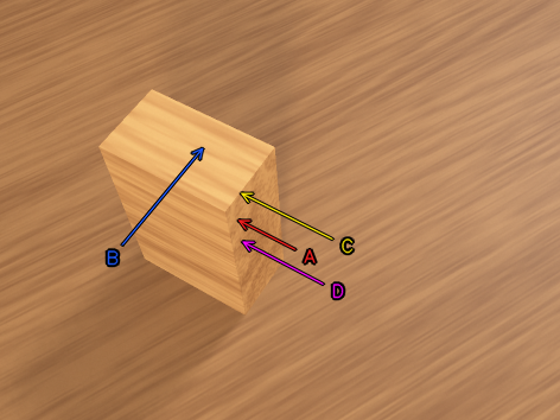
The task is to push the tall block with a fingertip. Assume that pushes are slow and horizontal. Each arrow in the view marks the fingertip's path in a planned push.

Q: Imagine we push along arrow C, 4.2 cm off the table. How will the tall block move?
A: It slides, and turns counterclockwise by about 20° (seen from above).
